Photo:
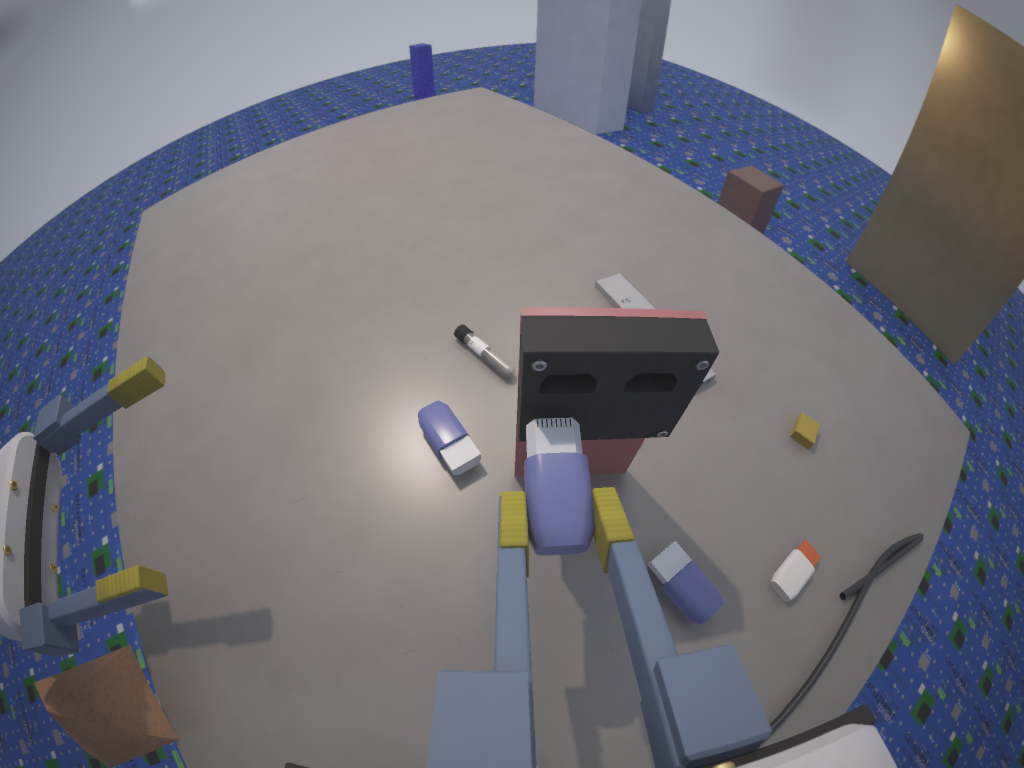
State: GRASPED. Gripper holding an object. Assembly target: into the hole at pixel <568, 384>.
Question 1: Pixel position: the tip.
(552, 425)

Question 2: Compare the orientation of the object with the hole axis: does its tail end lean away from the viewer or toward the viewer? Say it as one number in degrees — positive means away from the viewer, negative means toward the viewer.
0

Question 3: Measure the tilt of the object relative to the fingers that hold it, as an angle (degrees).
35

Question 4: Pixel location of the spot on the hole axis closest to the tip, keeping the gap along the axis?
(571, 401)

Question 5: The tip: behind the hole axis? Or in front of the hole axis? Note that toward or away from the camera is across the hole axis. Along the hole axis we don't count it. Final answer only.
behind

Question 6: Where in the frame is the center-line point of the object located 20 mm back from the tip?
(556, 473)

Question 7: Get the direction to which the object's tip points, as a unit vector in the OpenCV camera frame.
[-0.02, -0.81, 0.58]

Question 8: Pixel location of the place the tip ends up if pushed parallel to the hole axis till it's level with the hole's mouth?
(551, 408)

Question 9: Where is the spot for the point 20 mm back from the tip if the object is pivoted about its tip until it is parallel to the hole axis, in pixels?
(556, 473)
